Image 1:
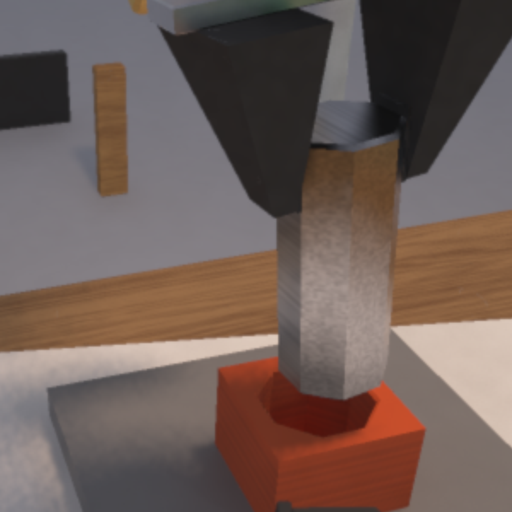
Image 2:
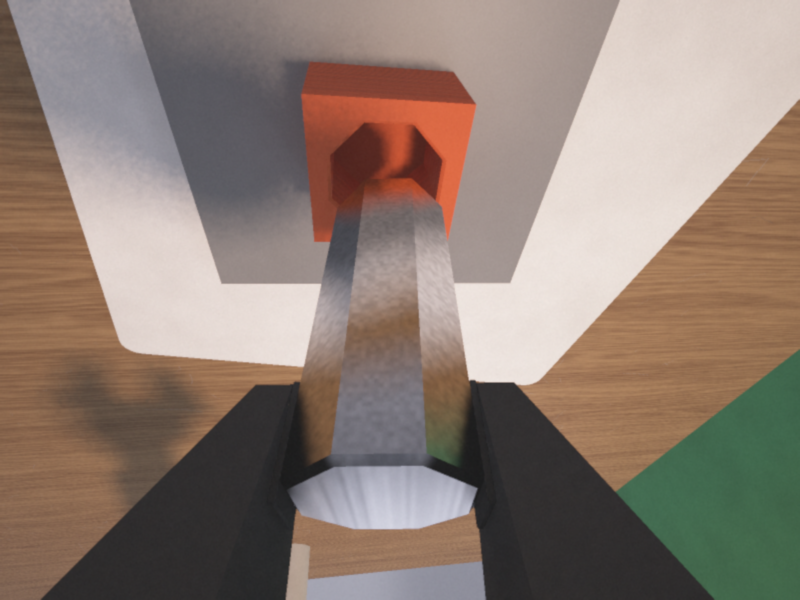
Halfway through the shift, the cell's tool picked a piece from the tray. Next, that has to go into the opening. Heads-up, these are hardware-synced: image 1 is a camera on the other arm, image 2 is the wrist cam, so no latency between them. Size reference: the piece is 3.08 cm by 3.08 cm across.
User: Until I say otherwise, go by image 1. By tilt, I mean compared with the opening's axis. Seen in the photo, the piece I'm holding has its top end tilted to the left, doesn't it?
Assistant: Yes
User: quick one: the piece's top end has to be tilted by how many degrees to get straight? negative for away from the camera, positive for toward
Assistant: -3°
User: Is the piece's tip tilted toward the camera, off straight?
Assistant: No.
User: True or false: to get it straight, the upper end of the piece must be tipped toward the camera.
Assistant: False
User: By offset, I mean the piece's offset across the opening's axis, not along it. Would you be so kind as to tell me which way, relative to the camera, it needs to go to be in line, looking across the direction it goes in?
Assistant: Away from the camera
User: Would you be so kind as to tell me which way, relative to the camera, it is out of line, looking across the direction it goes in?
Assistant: Toward the camera
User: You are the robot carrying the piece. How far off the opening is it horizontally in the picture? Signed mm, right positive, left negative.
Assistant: +3.6 mm
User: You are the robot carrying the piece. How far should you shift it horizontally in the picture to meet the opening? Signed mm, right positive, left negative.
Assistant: -3.6 mm
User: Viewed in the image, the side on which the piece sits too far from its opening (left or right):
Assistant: Right
